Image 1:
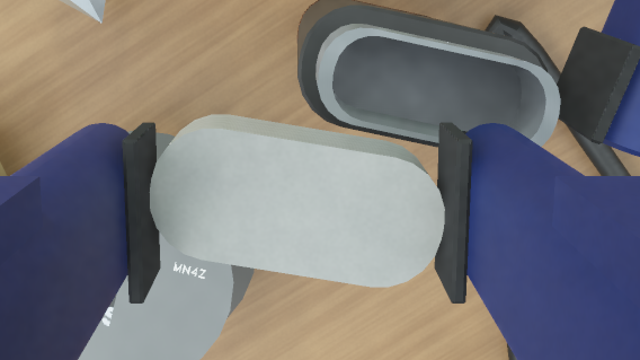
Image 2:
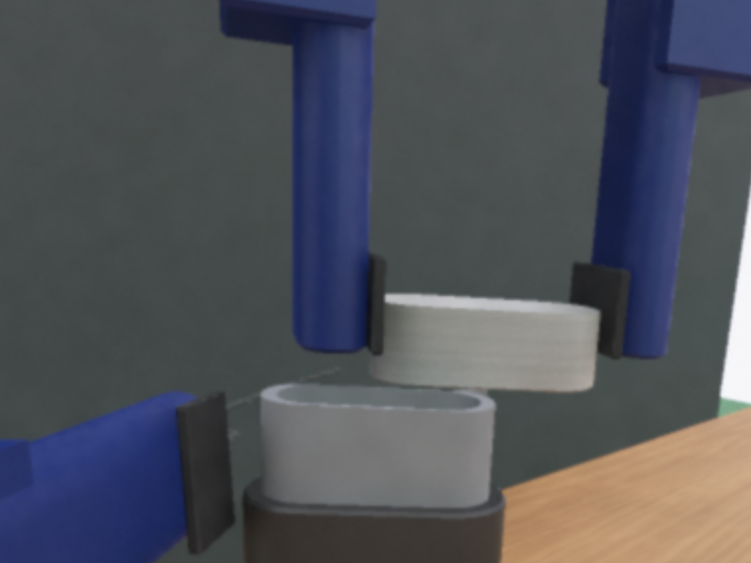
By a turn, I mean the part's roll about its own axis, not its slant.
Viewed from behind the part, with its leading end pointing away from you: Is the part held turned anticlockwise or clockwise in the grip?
Clockwise

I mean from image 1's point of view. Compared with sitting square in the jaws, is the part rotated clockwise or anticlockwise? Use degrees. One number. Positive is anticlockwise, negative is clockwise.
-10

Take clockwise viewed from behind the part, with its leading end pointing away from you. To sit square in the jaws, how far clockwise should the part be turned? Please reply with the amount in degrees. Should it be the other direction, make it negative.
-10
